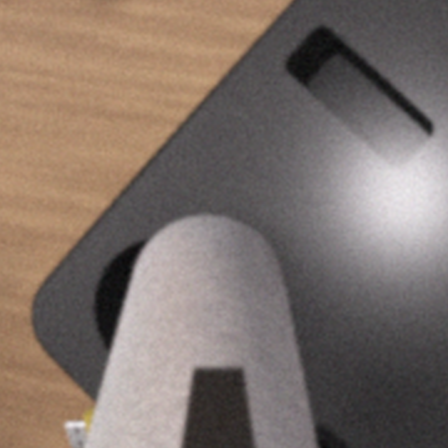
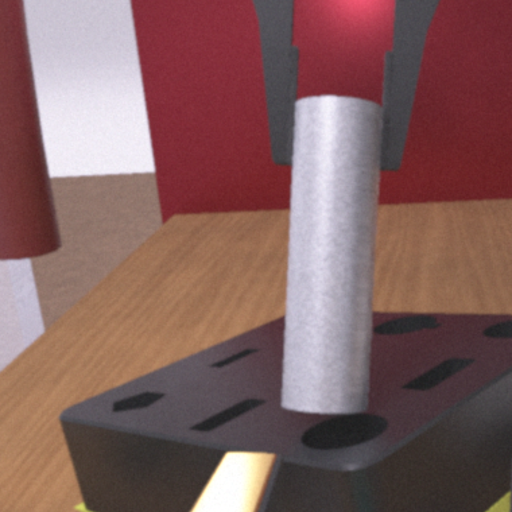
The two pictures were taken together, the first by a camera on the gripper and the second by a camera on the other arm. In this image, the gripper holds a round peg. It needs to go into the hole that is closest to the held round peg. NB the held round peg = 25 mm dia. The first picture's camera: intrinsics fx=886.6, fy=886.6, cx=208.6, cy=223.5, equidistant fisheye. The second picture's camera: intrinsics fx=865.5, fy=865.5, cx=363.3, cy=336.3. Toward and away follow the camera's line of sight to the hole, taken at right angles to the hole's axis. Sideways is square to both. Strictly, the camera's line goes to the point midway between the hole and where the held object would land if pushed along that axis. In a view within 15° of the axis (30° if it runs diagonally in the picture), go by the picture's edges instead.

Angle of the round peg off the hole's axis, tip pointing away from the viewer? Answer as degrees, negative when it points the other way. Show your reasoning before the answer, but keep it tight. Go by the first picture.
Tip at (208, 288)
20 mm back along its center line: (206, 334)
If it were straight, that would be at (177, 302)
The difference has a component of 10.6 px toward the viewer
At about 6.68 px/mm, that's 10.6 / 6.68 = 1.6 mm
Its rear end leans asin(1.6 / 20) = 5° that way, so its tip points away from the viewer
Final answer: 5
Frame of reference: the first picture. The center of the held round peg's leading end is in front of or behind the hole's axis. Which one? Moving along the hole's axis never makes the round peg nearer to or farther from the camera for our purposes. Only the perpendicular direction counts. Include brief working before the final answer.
The first picture: tip at (208, 288), hole at (161, 310)
The second picture: tip at (324, 407), hole at (344, 430)
Let g be the gap along the axis, d the offset away from the first picture's camera, and s the offset downward in the first picture
s ≈ -0.1 mm
In the first picture it looks -8.5 mm out along the axis: 0.3 g + 0.95 d = -8.5
In the second picture it looks 8.0 mm out along the axis: 0.93 g - 0.33 d + 0.14 s = 8.0
Solving: g = 4.9 mm, d = -10.5 mm
Final answer: in front
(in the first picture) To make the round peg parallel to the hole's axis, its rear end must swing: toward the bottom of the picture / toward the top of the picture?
up
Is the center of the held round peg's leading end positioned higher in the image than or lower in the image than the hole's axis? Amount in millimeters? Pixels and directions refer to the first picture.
higher, 0.1 mm
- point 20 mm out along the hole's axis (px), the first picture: (126, 327)
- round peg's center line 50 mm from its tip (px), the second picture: (332, 235)
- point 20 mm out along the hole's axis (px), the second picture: (331, 364)
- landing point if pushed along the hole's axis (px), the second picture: (327, 422)
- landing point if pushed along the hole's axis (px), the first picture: (214, 285)
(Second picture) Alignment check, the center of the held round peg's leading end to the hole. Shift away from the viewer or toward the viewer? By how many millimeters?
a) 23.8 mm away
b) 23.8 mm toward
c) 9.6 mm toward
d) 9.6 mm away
c
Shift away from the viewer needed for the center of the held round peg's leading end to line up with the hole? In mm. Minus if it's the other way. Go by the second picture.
-9.6
